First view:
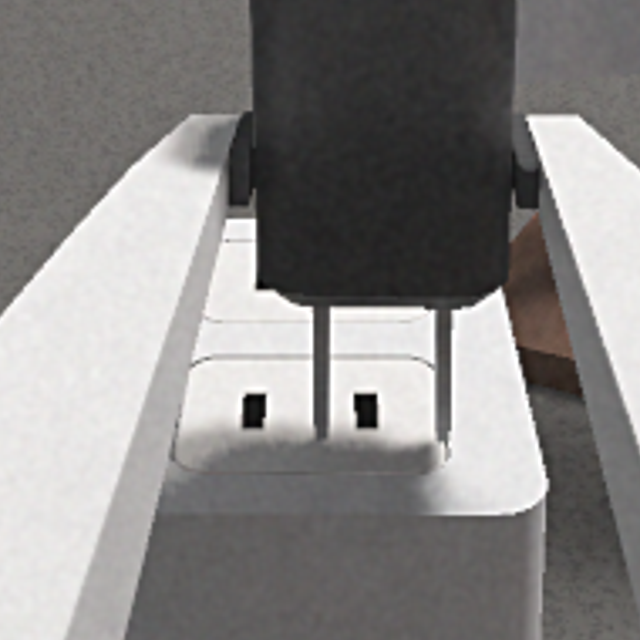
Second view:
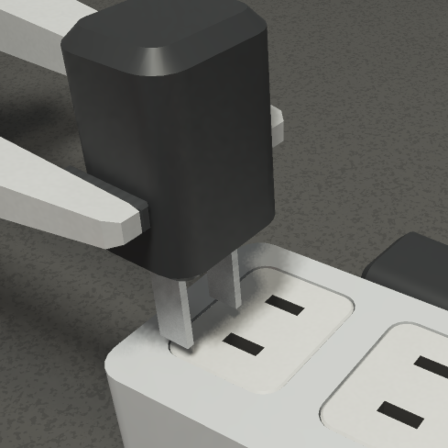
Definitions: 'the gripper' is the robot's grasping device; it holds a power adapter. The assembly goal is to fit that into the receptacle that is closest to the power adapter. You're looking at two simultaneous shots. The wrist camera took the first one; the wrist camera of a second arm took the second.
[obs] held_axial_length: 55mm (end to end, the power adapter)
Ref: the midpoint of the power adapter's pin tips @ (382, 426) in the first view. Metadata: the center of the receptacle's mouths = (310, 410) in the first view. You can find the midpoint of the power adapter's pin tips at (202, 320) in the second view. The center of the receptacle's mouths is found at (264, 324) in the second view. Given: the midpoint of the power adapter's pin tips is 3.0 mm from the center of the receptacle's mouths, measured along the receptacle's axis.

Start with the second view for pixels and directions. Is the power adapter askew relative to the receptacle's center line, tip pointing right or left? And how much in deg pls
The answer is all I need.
left, 1°
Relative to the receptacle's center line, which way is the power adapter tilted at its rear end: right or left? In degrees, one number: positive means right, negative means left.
+1
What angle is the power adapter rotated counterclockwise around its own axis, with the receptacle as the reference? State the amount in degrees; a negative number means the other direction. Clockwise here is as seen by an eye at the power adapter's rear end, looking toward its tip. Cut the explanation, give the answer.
-2
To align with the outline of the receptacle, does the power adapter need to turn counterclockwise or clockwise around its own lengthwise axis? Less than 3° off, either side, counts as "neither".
neither
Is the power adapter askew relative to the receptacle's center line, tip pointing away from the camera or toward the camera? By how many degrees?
away, 1°
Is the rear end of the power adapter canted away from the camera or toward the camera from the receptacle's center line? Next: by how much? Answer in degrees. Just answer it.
toward, 1°
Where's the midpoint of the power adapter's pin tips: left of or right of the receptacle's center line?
left
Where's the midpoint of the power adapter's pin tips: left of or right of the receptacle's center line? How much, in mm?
left, 11 mm
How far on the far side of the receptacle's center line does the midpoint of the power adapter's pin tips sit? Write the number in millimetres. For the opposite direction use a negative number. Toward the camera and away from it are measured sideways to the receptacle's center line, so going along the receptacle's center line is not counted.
-1
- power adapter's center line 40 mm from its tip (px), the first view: (382, 71)
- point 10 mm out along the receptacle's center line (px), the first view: (308, 332)
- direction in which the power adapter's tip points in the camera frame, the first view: [0.02, 0.96, 0.29]
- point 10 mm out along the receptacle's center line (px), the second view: (261, 280)
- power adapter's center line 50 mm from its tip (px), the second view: (169, 51)
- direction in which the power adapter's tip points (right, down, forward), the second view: [-0.03, 0.79, 0.62]
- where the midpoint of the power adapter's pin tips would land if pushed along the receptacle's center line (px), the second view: (203, 333)
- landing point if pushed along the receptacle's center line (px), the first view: (382, 450)
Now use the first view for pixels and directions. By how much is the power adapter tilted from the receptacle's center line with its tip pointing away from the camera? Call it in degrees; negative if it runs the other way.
-1
